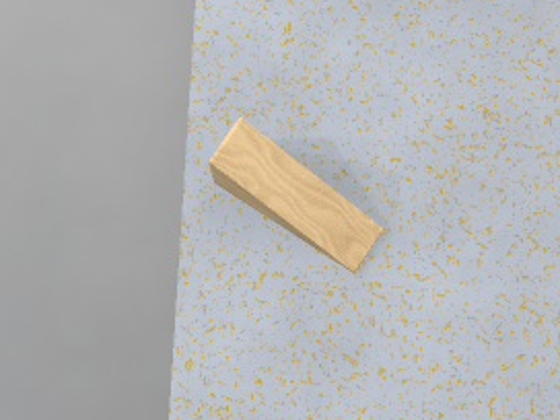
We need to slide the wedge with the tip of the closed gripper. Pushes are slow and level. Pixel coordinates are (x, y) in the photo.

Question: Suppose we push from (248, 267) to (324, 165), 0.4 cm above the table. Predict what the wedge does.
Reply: It slides, and turns counterclockwise by about 60° (seen from above).
